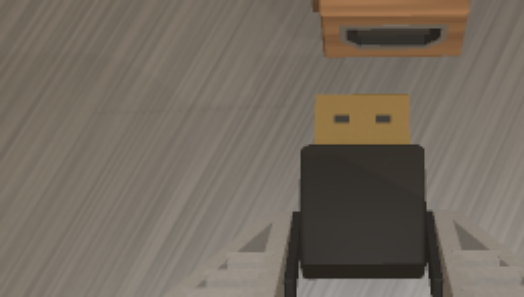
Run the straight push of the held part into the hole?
No. Move the held part 5 mm right and 1 mm closer to the camera. Then push it straight in.
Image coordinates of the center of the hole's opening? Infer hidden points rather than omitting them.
(393, 37)
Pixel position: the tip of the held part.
(362, 100)
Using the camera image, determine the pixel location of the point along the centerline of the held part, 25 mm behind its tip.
(363, 256)
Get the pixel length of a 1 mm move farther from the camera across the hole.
3.5
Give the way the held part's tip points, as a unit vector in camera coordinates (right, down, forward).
[0.00, -0.95, 0.31]
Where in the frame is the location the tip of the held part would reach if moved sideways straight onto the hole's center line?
(394, 95)
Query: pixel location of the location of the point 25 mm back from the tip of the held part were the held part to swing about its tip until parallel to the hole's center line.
(363, 257)
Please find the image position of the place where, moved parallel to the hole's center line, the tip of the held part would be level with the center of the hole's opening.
(361, 42)
